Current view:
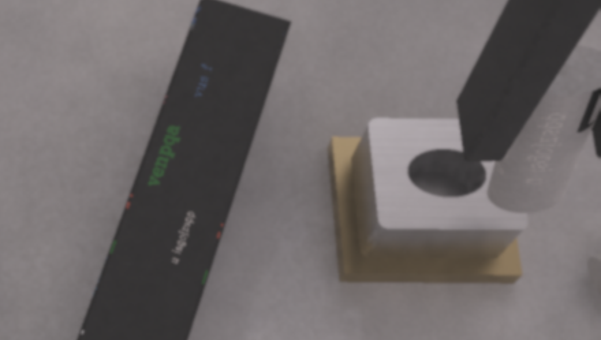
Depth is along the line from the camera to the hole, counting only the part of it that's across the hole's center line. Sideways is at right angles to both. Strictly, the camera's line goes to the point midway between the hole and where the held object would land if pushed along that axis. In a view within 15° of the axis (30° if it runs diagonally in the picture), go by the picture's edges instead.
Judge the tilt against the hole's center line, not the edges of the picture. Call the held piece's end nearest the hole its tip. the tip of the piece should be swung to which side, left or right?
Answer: left
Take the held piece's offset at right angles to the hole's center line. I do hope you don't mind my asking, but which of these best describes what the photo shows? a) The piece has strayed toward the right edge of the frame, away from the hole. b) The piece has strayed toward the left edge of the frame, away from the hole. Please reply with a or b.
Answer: a
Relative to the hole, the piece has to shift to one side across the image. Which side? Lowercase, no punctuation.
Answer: left
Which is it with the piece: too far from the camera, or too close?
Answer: Too close to the camera, 1.6 mm.
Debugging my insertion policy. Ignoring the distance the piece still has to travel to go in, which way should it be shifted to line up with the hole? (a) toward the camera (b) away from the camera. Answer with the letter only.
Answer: b
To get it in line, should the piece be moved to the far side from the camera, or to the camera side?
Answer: To the far side from the camera, 1.6 mm.
